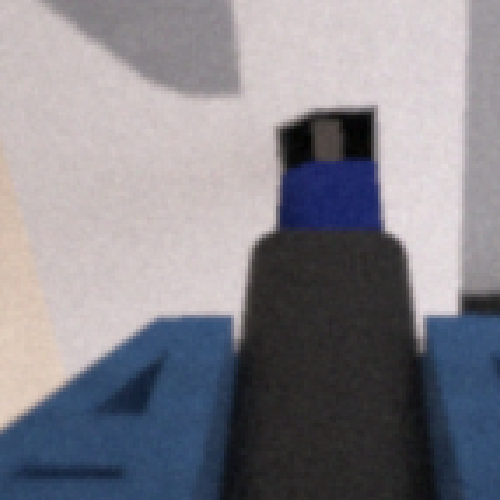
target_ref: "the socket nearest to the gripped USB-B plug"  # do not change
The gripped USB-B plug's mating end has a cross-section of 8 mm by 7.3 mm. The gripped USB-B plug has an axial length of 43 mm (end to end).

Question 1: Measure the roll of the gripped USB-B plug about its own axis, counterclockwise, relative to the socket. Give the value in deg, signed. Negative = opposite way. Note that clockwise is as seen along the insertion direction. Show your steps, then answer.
Across its tip, its midline runs from [281, 204] to [376, 204]
Matched to the socket, that would run from [281, 206] to [376, 202]
So it's rolled about 3° clockwise
Final answer: -3
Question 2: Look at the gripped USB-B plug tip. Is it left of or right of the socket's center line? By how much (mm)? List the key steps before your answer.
Tip at [328, 204], socket at [328, 159]
Gap along the axis ≈ 7.8 mm
Pushed straight in, it lands at [327, 158]
Its miss has a component of 0.6 px left
Scale that way ≈ 11.83 px/mm
Offset = 0.6 / 11.83 = 0.1 mm
Final answer: left, 0.1 mm
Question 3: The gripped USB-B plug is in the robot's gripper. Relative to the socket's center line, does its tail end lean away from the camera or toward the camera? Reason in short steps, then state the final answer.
If it were straight, the gripped USB-B plug would be seen about 30° from end-on
It's seen about 32° from end-on
Its tail end leans 32 - 30 = 2° away from the camera, so its tip points toward the camera
Final answer: away
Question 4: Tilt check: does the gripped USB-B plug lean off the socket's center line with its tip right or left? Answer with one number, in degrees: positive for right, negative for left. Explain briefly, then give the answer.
Tip at [328, 204]
20 mm back along its center line: [328, 389]
If it were straight, that would be at [331, 377]
The difference has a component of 3.5 px left
At about 17.44 px/mm, that's 3.5 / 17.44 = 0.2 mm
Its tail end leans asin(0.2 / 20) = 1° that way, so its tip points right
Final answer: 1
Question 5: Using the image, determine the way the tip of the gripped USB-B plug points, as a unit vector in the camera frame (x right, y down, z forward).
[0.00, -0.56, 0.83]
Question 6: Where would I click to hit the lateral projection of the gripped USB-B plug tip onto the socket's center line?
[329, 205]
